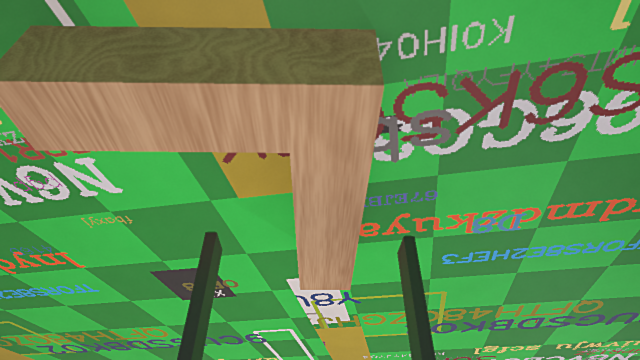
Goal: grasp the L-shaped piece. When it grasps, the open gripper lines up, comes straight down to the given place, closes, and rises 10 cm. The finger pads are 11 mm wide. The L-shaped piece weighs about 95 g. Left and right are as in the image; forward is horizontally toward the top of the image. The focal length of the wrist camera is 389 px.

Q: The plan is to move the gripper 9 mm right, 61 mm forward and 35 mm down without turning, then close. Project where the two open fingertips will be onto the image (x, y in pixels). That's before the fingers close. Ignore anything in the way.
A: (228, 11) and (450, 18)

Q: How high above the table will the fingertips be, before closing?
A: 11 mm

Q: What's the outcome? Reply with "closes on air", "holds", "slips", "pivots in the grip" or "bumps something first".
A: closes on air

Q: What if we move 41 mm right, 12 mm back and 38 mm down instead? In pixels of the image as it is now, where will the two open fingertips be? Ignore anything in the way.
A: (337, 176) and (480, 180)

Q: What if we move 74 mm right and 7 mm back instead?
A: (434, 250) and (604, 253)

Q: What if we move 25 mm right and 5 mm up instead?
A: (292, 253) and (475, 257)
